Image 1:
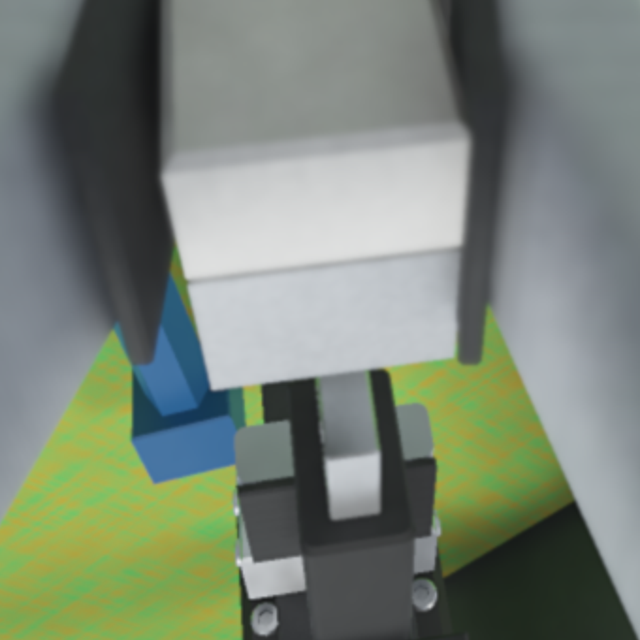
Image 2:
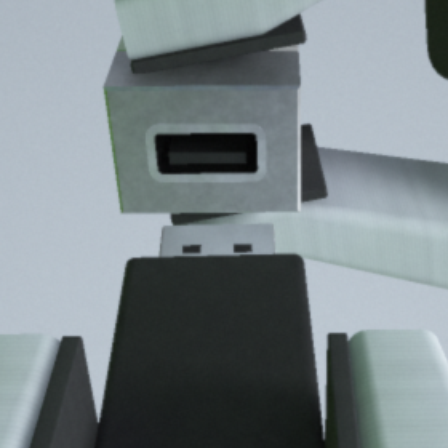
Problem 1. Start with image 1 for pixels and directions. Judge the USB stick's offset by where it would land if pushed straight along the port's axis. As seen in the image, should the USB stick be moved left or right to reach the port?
Left

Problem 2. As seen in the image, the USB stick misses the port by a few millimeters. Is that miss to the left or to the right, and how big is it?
To the right, 1.4 mm

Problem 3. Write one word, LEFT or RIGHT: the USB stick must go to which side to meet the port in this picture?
LEFT

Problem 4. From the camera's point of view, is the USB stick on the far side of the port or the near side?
The near side

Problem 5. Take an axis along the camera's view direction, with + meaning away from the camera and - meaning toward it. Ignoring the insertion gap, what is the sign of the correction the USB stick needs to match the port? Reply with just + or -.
+

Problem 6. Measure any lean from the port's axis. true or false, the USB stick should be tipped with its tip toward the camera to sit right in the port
true

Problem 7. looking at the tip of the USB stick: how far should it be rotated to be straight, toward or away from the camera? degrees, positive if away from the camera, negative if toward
-2°

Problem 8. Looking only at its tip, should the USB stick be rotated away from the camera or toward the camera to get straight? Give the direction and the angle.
Toward the camera, 2°
